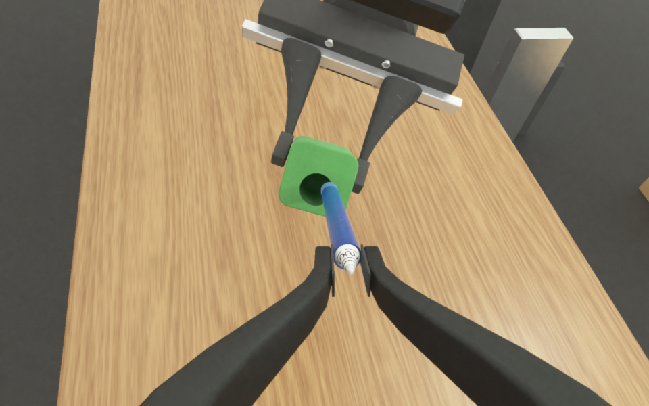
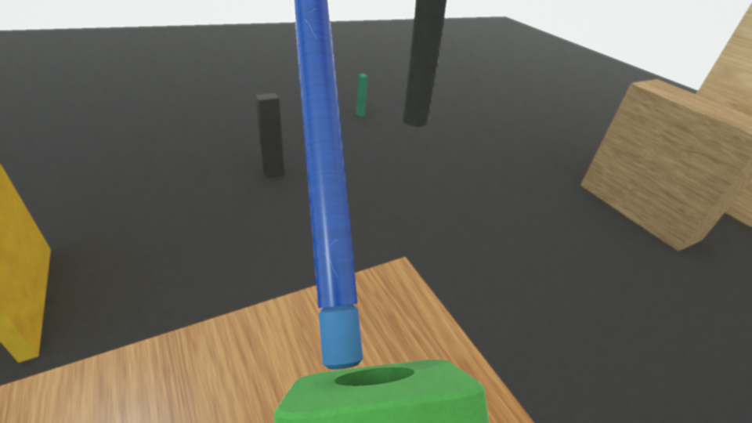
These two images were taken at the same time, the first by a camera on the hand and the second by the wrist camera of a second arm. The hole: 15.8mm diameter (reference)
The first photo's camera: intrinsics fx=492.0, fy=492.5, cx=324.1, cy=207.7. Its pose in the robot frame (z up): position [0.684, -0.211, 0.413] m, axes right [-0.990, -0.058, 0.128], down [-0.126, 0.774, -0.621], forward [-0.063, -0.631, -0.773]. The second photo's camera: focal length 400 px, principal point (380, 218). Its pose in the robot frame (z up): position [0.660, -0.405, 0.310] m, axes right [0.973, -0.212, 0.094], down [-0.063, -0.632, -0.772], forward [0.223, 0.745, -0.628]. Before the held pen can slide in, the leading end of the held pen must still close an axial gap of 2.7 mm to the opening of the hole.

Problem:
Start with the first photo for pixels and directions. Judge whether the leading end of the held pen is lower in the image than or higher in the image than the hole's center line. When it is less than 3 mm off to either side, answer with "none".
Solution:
none

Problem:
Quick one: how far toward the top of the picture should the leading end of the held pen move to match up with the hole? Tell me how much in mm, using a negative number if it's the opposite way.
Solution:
-0.2

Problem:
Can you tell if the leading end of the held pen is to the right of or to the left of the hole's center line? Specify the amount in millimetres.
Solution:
right, 6.1 mm

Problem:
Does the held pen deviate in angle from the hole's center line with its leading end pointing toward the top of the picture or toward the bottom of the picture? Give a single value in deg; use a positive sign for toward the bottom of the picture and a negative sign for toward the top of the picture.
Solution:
0

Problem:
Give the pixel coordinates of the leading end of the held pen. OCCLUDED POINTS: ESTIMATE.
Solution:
(329, 190)

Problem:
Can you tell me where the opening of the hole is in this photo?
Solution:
(316, 189)

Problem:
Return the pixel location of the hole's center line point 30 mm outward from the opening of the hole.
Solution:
(317, 201)

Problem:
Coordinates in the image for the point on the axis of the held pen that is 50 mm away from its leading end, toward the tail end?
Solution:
(335, 213)

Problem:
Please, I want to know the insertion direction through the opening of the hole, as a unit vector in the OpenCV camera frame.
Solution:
[-0.04, -0.21, 0.98]

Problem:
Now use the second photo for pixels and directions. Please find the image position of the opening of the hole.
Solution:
(374, 375)

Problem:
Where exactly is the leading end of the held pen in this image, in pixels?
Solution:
(343, 366)

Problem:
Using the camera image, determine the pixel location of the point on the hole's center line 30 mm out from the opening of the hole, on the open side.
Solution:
(359, 225)

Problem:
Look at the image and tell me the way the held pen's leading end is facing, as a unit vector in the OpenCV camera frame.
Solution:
[0.11, 0.98, -0.19]

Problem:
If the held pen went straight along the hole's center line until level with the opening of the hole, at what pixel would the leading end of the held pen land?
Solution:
(344, 381)

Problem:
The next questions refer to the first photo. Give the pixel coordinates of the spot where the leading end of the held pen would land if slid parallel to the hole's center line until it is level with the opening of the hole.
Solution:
(328, 189)

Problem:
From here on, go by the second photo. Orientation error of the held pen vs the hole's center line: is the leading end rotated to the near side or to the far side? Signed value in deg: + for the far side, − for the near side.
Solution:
0

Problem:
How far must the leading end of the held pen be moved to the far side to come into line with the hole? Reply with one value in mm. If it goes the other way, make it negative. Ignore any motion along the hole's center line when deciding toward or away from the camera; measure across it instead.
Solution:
+1.9

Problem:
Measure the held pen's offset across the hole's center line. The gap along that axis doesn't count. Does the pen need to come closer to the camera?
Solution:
No.
